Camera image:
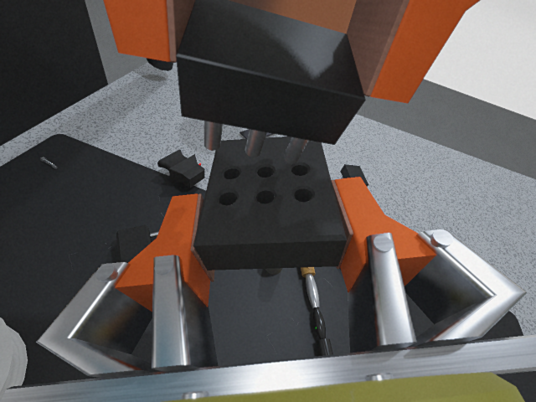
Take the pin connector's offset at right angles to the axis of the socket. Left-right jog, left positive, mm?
-2.0 mm
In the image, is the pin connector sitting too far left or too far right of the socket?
Left
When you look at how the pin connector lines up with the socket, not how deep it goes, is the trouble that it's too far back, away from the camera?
Yes
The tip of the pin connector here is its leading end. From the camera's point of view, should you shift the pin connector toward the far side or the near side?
The near side
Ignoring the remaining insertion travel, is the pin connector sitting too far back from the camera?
Yes.
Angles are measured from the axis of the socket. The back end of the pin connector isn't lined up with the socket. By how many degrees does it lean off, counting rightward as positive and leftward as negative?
+16°
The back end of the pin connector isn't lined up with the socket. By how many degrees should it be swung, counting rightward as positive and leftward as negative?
-16°
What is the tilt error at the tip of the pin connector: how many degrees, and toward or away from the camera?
14° away from the camera
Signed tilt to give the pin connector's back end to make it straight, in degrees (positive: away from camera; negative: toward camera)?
+14°
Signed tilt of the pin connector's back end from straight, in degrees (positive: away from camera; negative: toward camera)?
-14°
